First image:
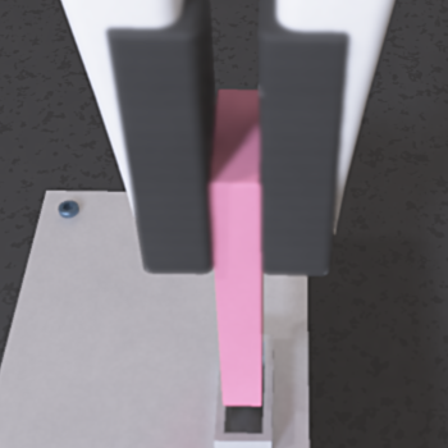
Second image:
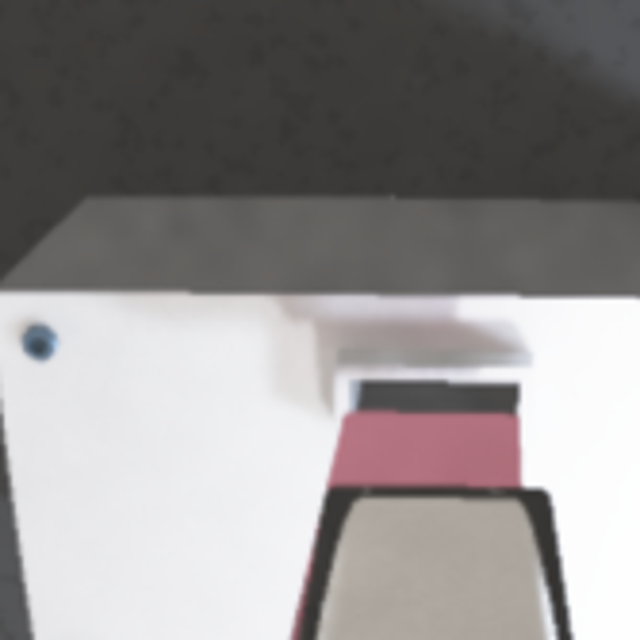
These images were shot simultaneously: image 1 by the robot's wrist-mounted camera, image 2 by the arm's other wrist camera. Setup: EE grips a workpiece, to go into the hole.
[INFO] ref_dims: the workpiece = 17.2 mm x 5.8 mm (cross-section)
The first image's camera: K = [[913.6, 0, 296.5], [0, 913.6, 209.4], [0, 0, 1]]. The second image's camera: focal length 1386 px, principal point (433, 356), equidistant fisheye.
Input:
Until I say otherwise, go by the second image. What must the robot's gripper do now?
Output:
It's lined up and straight, so push it straight in.
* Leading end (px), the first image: (244, 358)
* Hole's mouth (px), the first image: (245, 385)
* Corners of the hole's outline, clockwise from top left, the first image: (229, 341), (265, 341), (262, 433), (223, 433)
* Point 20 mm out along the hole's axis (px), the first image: (243, 312)
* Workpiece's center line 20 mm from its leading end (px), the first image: (242, 279)
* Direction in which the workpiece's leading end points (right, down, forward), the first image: [-0.02, 0.69, 0.73]
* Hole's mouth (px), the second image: (434, 408)
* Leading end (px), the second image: (431, 439)
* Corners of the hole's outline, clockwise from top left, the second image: (348, 378), (520, 381), (519, 436), (350, 434)
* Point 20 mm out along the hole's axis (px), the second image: (427, 495)
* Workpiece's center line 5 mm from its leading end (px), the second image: (429, 461)
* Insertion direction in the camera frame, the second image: [0.03, -0.36, 0.93]
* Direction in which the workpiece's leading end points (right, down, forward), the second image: [0.04, -0.36, 0.93]
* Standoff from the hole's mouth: 7.9 mm
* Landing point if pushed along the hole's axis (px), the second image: (434, 408)
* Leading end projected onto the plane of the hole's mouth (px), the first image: (245, 385)
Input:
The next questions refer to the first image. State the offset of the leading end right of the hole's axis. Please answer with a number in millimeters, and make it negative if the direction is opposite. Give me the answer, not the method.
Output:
0.0
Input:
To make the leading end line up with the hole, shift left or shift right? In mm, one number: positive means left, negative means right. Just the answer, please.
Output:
0.0
